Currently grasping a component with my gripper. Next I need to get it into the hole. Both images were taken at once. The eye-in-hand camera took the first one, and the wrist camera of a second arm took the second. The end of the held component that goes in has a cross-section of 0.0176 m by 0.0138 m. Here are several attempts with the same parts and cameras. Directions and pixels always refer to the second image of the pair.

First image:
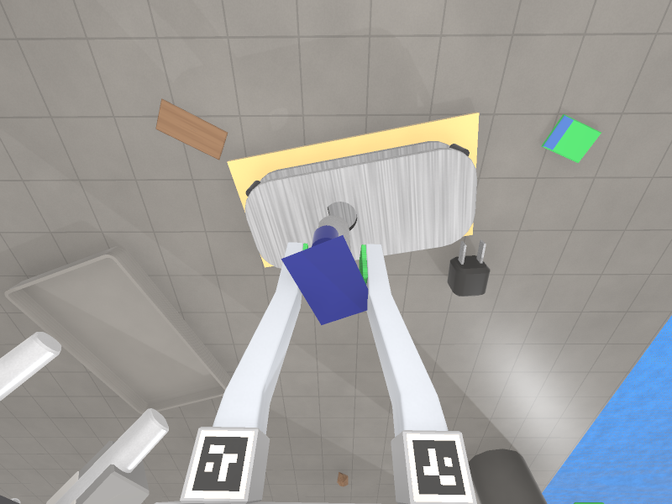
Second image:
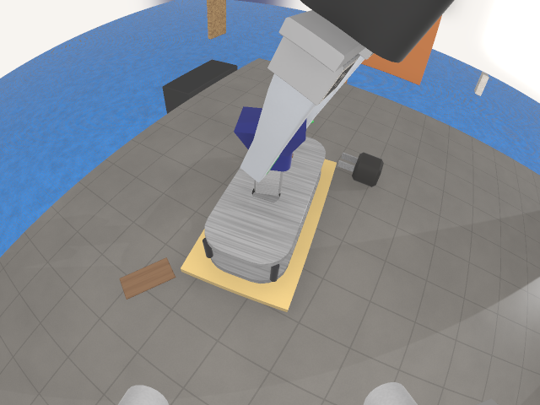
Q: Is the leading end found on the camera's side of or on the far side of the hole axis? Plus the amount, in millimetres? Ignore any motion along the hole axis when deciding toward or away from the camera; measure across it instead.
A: Camera's side, 4.8 mm

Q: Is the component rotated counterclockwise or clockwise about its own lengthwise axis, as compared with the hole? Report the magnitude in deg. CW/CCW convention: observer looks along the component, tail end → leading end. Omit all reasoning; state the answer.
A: Counterclockwise, 13 deg

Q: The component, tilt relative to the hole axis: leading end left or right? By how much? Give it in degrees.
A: 0 deg
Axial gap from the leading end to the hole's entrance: 9.7 mm

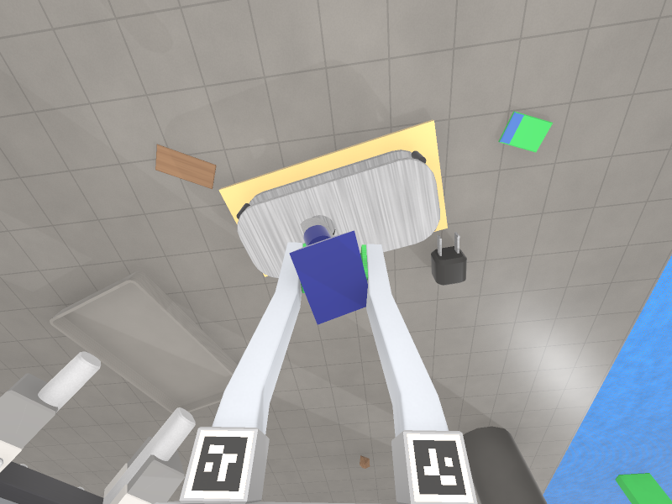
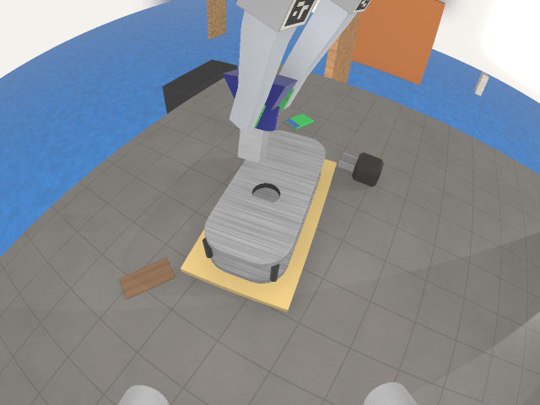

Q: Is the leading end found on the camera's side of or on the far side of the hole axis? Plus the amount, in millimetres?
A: Far side, 4.8 mm

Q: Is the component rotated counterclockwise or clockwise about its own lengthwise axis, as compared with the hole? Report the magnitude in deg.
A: Clockwise, 3 deg

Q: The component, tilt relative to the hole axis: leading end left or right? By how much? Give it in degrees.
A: Left, 5 deg
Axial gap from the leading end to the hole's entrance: 27.8 mm

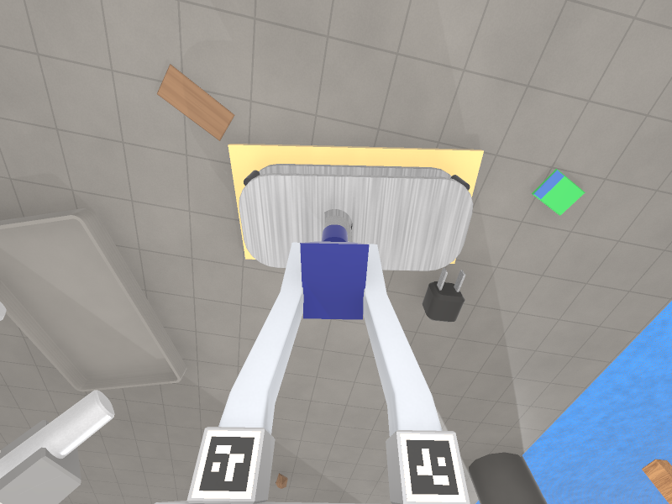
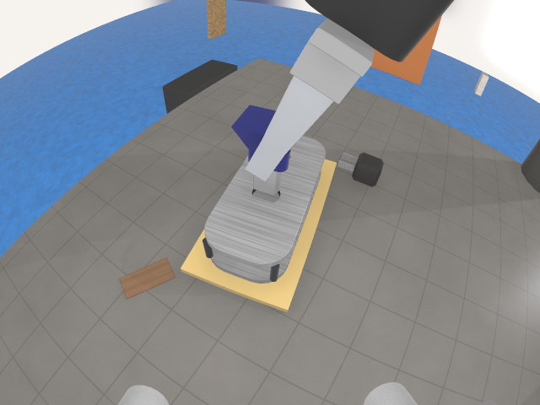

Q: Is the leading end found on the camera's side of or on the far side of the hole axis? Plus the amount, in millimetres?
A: 0.0 mm

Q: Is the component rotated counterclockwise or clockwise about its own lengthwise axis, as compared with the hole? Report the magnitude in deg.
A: 0 deg

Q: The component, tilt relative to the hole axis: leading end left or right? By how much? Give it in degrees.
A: 0 deg
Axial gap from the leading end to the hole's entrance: 6.0 mm
